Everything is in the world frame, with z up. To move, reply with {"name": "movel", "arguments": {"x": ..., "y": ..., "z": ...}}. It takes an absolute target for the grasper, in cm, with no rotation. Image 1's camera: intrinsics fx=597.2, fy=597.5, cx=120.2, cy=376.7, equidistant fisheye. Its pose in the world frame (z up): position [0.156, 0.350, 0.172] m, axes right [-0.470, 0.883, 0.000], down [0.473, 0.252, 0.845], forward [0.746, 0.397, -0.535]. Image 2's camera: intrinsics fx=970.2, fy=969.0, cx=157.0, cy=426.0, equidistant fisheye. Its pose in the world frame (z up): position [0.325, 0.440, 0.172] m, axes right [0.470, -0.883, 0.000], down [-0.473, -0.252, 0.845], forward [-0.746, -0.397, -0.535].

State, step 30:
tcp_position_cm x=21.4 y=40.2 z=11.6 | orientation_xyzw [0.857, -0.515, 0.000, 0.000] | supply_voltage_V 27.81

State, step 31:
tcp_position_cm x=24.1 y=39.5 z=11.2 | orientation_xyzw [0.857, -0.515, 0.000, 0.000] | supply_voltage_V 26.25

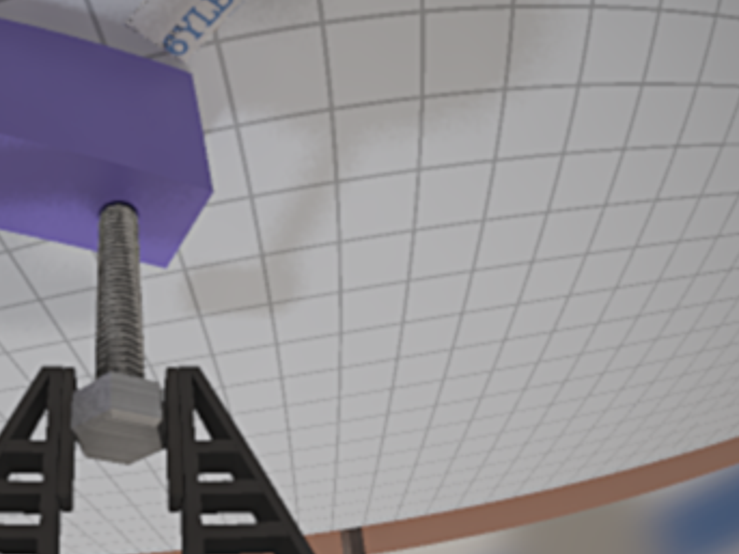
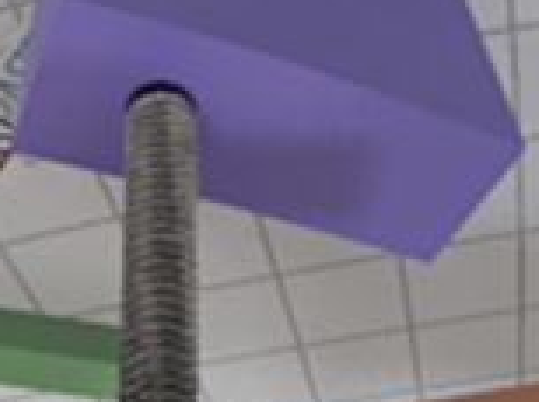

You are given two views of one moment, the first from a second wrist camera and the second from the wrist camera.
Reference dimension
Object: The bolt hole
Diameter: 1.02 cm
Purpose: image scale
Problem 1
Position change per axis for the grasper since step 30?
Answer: x=2.7 y=-0.7 z=-0.4

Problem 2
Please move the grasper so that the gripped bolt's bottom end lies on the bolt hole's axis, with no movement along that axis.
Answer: {"name": "movel", "arguments": {"x": 24.1, "y": 39.5, "z": 11.2}}
